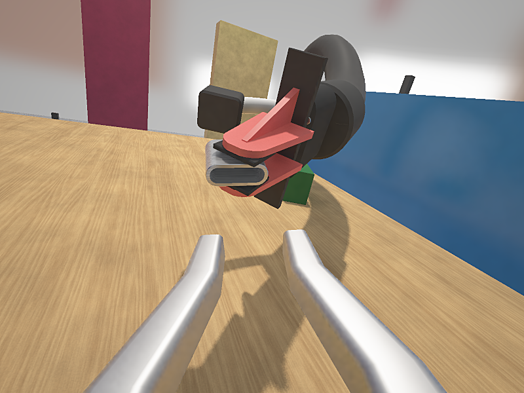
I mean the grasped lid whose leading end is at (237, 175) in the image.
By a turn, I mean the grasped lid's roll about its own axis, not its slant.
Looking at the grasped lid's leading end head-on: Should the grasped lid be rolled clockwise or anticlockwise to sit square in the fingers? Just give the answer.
clockwise
